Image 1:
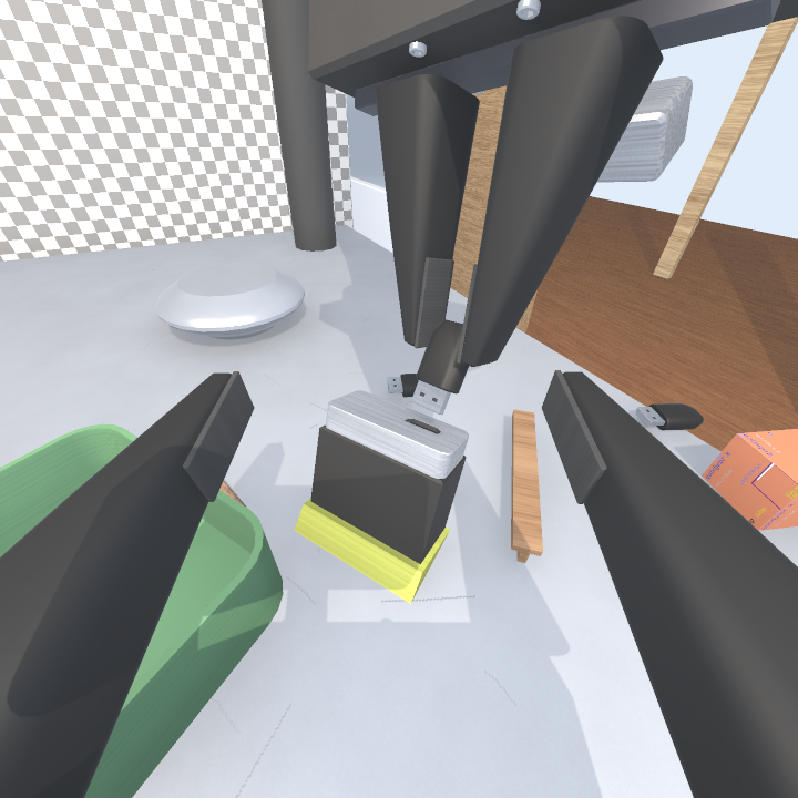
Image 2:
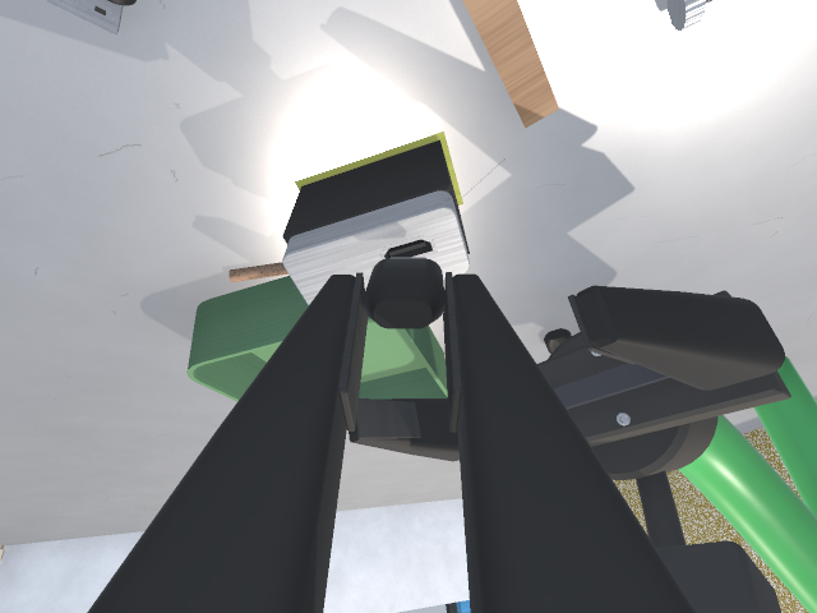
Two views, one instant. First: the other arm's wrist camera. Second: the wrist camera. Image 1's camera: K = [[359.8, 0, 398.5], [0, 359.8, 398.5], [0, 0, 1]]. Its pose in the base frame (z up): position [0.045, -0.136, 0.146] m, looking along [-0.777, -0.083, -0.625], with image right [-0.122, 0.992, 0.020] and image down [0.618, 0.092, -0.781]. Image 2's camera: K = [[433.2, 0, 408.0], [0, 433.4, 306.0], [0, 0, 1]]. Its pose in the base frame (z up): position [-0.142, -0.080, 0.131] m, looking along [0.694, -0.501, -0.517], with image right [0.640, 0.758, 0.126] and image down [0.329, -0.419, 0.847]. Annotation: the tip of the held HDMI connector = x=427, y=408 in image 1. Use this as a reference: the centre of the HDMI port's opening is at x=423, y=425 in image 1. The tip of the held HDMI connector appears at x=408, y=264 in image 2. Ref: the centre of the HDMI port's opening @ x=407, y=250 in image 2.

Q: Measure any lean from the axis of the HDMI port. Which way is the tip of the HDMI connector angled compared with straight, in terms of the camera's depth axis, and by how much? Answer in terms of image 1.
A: Toward the camera, 15°

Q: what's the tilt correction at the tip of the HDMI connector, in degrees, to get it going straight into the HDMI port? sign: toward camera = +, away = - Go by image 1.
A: -15°

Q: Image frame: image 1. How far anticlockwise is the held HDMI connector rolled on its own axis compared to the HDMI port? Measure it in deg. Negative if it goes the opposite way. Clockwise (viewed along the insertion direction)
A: -17

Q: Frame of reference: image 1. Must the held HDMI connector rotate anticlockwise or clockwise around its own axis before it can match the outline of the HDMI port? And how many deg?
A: anticlockwise, 17°

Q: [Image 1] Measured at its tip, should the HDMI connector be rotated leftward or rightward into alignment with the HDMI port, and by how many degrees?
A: Rightward, 7°
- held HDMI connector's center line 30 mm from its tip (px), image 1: x=456, y=332
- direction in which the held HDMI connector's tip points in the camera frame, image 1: [-0.34, 0.93, 0.12]
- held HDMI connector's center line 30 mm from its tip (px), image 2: x=403, y=308
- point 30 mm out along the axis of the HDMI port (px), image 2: x=410, y=317
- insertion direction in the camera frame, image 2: [-0.02, -0.64, 0.76]
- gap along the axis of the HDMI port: 7.5 mm
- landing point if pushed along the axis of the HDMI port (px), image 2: x=407, y=250
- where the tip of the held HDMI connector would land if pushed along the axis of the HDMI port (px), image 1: x=423, y=425

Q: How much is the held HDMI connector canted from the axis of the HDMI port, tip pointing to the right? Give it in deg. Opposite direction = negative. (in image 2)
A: 3

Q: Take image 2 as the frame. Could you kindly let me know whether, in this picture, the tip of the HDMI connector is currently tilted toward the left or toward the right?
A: The tip is tilted toward the right.
